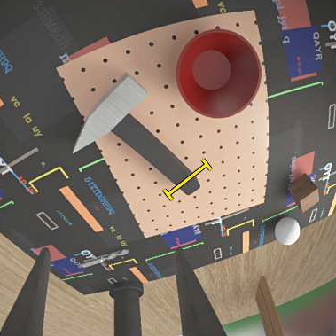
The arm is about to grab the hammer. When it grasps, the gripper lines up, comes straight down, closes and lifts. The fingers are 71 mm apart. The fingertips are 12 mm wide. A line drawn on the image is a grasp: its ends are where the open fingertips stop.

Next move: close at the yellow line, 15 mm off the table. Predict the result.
It swings in the fingers, since they grip too far from its center of mass.
